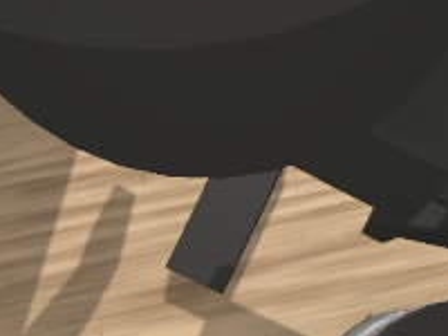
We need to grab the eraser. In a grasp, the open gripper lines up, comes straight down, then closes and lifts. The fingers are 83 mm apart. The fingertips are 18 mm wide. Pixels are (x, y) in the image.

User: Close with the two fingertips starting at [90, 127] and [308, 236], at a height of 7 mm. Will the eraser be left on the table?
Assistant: No
